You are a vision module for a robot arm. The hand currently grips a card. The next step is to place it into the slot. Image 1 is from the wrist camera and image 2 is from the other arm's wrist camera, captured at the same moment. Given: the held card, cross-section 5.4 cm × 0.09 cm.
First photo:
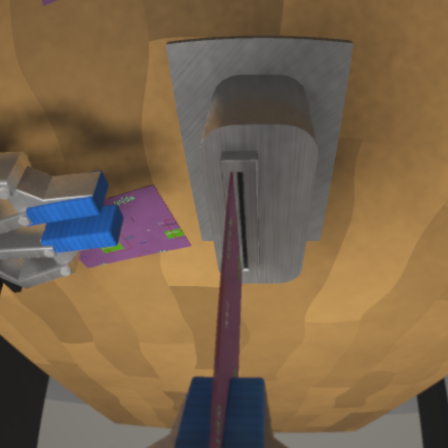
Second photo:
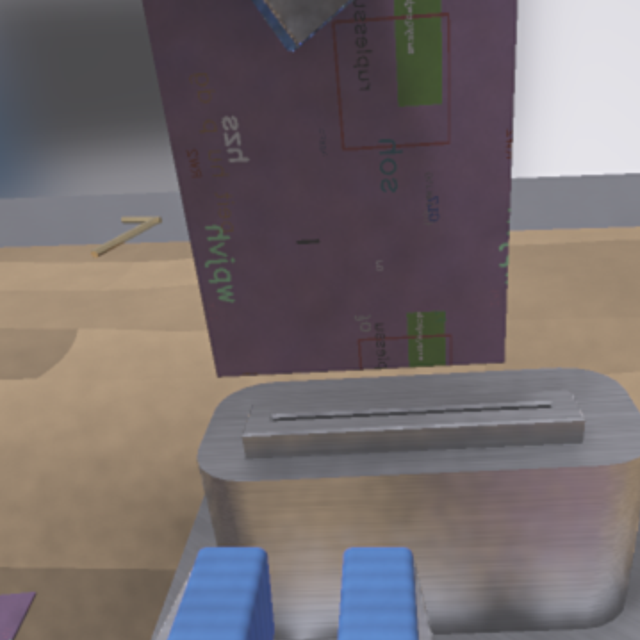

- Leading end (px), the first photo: (237, 232)
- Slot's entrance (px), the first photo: (243, 228)
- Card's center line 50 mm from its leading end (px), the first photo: (229, 370)
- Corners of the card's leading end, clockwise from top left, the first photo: (230, 174), (233, 174), (241, 274), (239, 274)
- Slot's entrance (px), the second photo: (410, 411)
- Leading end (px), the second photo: (359, 369)
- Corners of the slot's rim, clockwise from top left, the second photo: (275, 415), (547, 402), (549, 406), (274, 419)
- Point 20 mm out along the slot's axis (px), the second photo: (406, 316)
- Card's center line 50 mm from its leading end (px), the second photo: (335, 74)
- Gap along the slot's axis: 10.2 mm
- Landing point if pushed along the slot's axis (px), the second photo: (363, 416)
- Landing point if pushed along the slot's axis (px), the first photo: (238, 211)
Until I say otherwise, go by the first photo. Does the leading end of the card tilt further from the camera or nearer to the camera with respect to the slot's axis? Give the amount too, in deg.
0°
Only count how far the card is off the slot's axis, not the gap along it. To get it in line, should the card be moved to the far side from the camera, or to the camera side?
To the far side from the camera, 9.1 mm.
